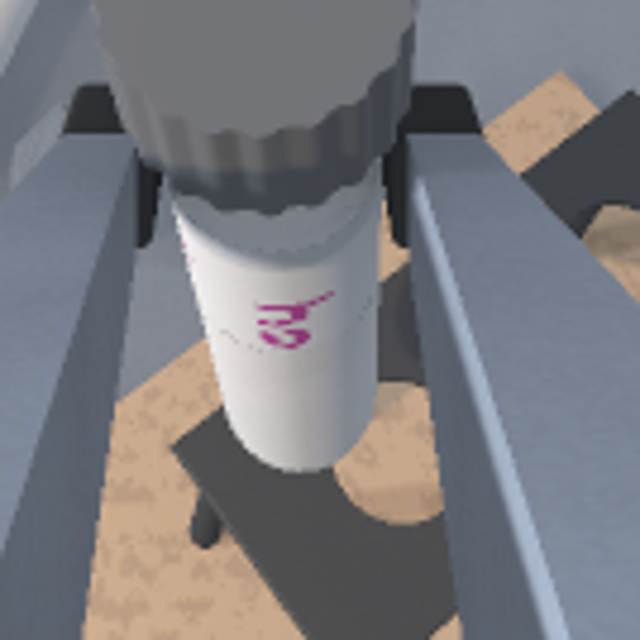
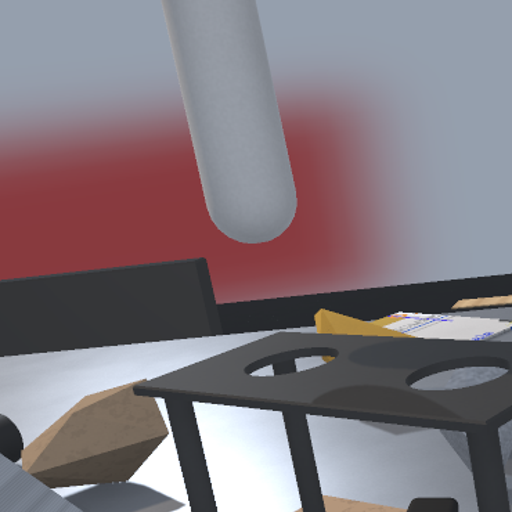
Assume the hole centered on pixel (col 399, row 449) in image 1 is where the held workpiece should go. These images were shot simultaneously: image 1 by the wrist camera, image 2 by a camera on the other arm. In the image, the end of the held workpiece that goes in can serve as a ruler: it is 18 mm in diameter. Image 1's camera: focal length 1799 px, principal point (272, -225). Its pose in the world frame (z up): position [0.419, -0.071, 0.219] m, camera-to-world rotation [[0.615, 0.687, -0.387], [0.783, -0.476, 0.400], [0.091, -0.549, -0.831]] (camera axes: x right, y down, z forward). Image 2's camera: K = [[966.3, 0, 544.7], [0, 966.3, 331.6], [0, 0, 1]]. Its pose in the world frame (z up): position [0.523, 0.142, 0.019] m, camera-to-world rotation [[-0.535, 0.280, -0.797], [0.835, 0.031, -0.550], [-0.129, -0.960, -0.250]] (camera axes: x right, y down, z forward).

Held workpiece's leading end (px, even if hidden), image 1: (302, 409)
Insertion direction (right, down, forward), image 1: [-0.09, 0.55, 0.83]
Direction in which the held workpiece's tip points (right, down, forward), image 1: [0.04, 0.55, 0.84]
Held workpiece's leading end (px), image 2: (261, 242)
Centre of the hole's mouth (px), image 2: (291, 361)
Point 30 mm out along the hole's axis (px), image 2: (261, 211)
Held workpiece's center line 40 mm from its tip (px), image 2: (218, 46)
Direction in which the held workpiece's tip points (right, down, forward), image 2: [0.18, 0.98, 0.13]
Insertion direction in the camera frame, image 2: [0.13, 0.96, 0.25]
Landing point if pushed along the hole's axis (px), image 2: (282, 345)
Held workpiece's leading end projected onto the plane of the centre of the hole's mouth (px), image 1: (284, 452)

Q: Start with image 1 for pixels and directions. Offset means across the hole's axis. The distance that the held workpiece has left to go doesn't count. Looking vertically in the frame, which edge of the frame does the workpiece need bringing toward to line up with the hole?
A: The top edge

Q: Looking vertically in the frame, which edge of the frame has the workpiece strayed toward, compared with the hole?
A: The bottom edge

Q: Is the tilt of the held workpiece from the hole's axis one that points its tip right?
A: Yes

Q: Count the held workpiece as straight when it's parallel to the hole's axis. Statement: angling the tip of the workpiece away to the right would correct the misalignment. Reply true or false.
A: false

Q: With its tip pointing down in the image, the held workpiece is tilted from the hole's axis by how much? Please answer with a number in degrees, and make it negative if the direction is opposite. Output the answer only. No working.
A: 0
